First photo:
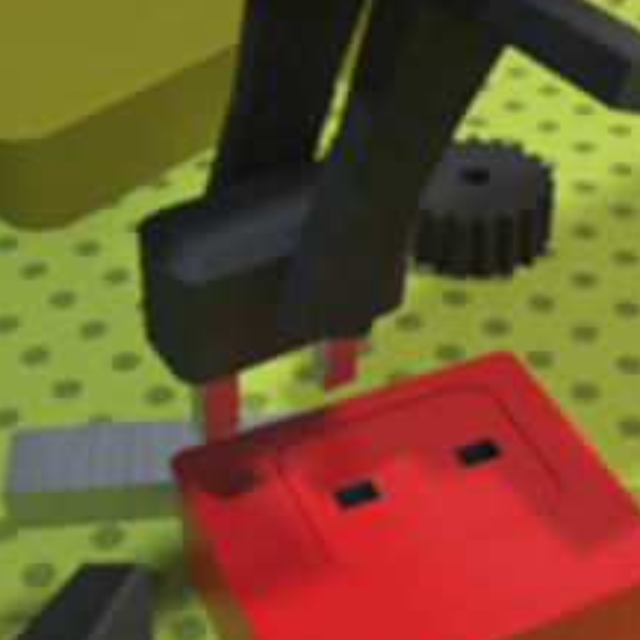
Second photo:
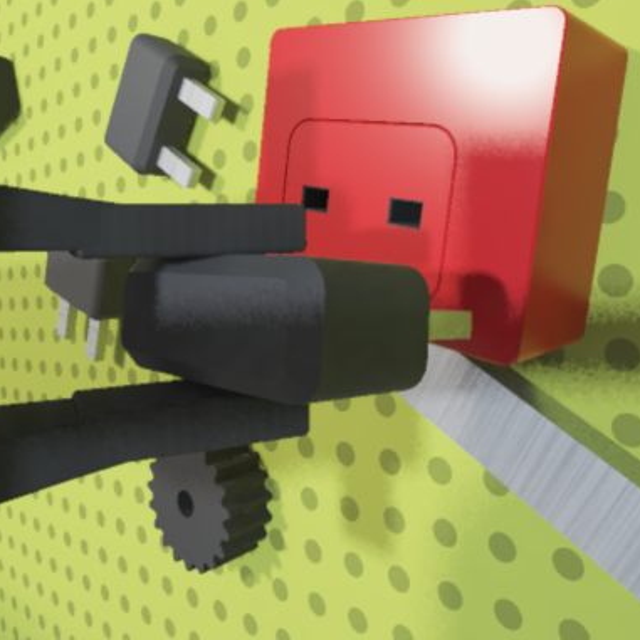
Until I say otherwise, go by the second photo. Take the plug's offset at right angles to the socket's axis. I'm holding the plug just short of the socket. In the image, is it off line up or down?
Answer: down

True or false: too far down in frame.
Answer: True

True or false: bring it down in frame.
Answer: False

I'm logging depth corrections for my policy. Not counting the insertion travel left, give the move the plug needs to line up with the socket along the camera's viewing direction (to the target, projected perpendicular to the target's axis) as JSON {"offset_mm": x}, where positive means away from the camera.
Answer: {"offset_mm": 13.1}

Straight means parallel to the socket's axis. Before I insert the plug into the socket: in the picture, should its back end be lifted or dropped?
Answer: Dropped

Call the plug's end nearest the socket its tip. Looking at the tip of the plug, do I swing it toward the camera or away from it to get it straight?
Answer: Away

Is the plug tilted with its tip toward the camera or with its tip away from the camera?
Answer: It's tilted 2° with its tip toward the camera.

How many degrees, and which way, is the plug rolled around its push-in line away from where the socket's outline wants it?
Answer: 10° counterclockwise.

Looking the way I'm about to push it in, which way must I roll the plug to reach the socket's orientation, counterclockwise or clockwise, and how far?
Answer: Clockwise, 10°.

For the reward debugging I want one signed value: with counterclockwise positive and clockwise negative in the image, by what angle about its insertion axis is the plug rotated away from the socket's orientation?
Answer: 10°
